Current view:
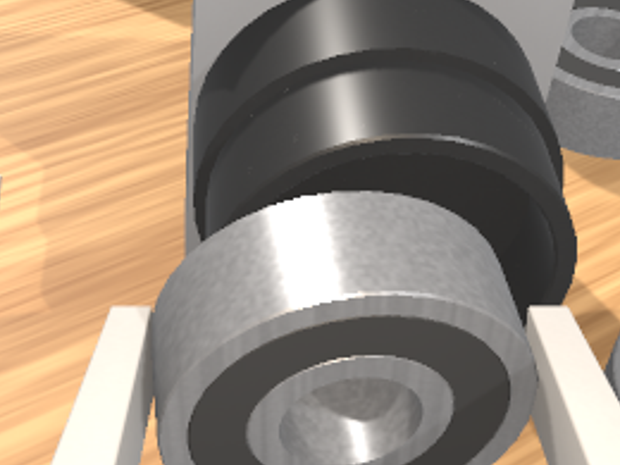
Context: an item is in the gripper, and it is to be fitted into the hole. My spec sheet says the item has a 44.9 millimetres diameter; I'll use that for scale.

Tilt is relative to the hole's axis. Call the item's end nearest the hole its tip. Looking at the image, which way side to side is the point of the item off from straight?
Left
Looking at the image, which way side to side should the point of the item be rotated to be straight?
Right
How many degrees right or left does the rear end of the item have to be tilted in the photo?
4° left.
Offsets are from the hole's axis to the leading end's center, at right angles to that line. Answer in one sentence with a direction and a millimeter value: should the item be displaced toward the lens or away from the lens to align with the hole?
It should be displaced 9 mm away from the lens.
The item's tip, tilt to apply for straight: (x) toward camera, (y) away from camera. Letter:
y
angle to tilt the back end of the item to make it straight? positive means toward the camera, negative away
+3°
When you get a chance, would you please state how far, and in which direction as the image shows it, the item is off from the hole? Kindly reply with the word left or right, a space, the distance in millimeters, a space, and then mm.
left 9 mm
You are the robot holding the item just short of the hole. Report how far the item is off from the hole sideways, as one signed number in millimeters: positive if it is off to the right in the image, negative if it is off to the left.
-9 mm
